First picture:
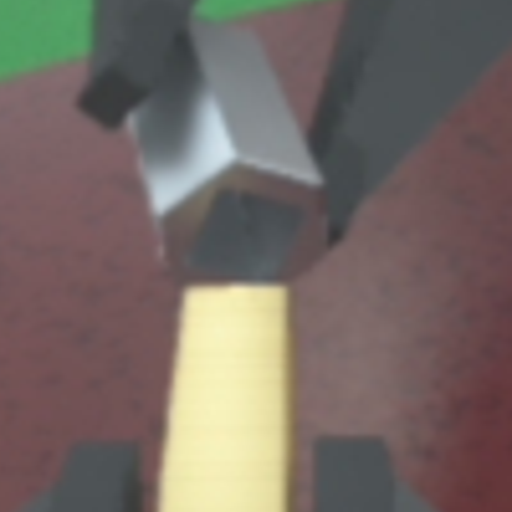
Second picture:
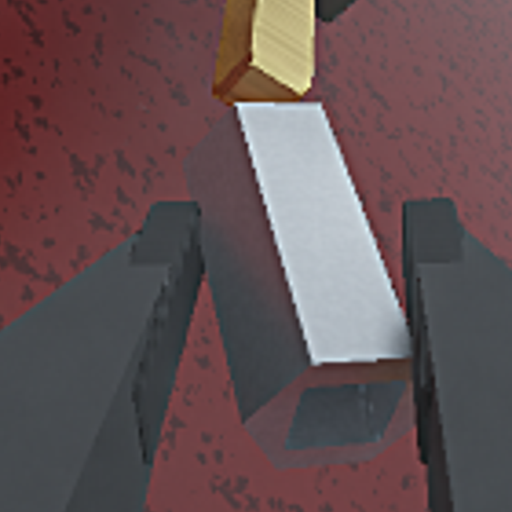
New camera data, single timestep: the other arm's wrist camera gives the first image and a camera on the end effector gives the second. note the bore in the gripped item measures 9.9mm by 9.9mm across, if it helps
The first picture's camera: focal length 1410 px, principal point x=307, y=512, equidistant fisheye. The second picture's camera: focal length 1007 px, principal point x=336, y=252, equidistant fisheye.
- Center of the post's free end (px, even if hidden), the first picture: x=239, y=326
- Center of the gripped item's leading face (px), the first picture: x=244, y=236
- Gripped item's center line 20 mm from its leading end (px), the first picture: x=211, y=139
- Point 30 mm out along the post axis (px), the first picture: x=247, y=197
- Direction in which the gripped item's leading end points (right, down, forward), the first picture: [0.22, 0.69, -0.68]
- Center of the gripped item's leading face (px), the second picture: x=264, y=159
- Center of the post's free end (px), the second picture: x=260, y=96
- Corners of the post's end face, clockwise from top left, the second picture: x=253, y=60, x=304, y=92, x=266, y=129, x=216, y=99
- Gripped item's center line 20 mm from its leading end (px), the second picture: x=304, y=290
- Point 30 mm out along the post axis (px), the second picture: x=242, y=276
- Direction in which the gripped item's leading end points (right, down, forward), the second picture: [-0.25, -0.72, 0.65]
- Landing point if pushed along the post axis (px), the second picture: x=271, y=82
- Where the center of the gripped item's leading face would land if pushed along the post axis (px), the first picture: x=240, y=302

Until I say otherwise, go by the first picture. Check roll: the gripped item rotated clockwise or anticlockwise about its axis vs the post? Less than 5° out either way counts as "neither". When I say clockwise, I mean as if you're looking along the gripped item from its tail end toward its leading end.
Anticlockwise

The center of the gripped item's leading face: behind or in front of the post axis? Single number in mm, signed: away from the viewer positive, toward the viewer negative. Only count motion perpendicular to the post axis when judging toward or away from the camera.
-2.6

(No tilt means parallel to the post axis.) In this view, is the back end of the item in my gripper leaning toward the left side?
Yes

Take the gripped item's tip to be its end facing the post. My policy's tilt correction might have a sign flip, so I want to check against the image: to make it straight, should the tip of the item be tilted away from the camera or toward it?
The tip should be tilted toward the camera.
